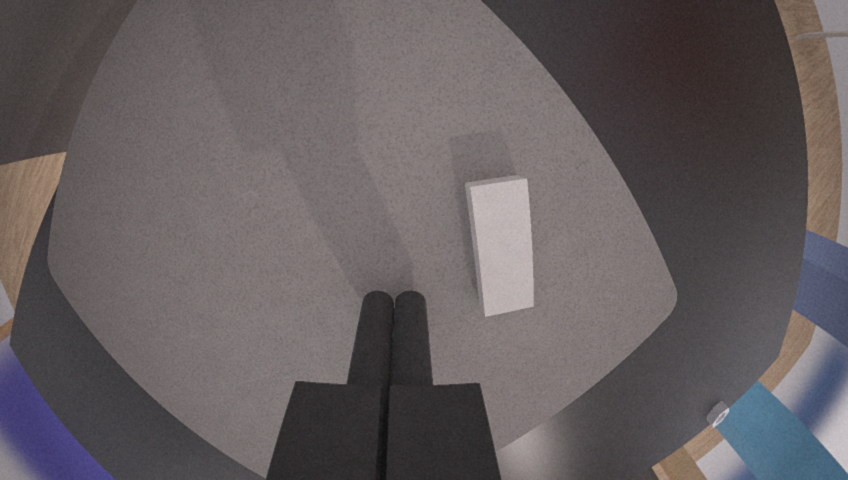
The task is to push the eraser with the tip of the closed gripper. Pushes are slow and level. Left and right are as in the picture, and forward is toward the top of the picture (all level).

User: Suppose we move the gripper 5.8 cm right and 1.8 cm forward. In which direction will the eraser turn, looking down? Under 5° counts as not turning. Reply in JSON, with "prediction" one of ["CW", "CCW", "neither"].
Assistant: {"prediction": "CCW"}

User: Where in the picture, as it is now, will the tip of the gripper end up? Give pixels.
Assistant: [533, 267]

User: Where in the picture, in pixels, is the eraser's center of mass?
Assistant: [501, 247]

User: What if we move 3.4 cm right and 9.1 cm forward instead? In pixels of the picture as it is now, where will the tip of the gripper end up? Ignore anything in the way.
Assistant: [483, 80]

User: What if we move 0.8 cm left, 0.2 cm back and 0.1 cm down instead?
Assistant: [377, 312]
